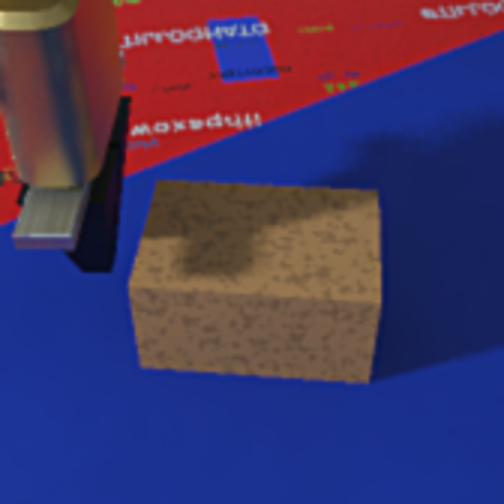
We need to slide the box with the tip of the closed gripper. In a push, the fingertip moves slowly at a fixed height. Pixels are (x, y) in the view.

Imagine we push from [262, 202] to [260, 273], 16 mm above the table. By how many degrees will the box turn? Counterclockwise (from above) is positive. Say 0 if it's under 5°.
0
